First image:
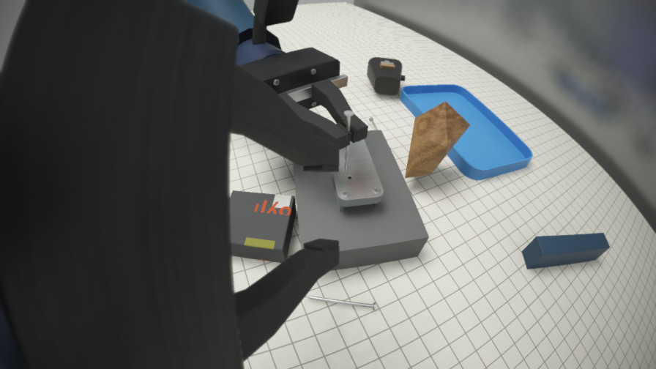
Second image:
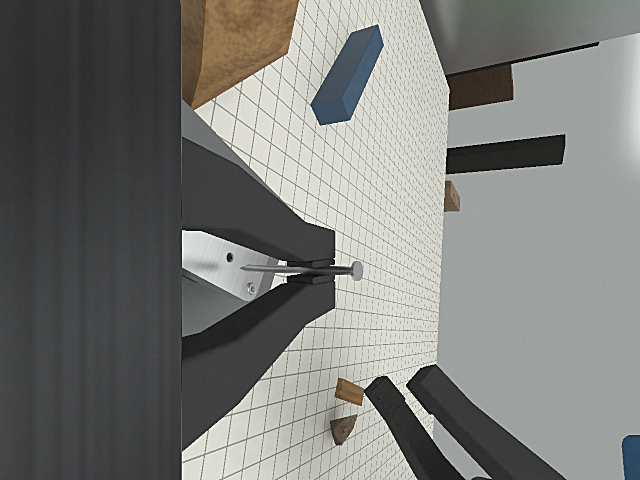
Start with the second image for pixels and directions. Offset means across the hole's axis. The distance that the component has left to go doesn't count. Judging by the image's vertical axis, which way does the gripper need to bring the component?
Up
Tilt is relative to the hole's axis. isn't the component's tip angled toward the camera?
no
